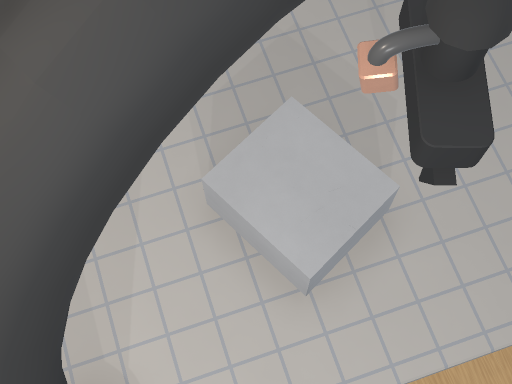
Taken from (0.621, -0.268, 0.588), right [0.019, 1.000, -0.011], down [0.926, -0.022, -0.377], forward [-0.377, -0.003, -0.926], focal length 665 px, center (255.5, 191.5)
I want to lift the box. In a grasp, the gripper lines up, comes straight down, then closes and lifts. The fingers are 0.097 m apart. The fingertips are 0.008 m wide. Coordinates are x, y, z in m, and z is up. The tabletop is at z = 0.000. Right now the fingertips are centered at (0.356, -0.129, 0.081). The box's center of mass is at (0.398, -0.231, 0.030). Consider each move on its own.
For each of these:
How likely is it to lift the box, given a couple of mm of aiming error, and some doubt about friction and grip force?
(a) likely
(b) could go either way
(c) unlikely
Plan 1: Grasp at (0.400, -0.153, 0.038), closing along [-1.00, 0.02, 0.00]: c
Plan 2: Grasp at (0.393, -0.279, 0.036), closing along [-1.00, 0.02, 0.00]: c
